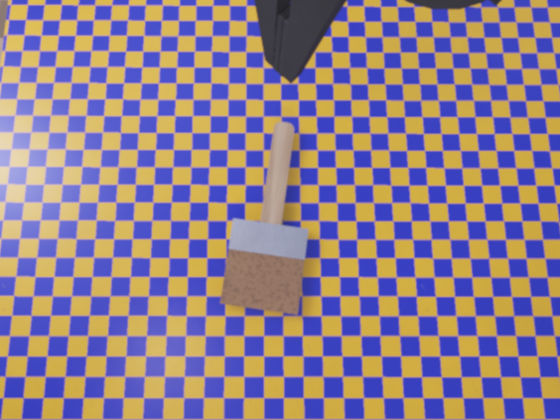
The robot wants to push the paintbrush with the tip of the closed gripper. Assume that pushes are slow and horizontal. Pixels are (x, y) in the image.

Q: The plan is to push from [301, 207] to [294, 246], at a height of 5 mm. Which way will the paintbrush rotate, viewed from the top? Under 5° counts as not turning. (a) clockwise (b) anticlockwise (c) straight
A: a
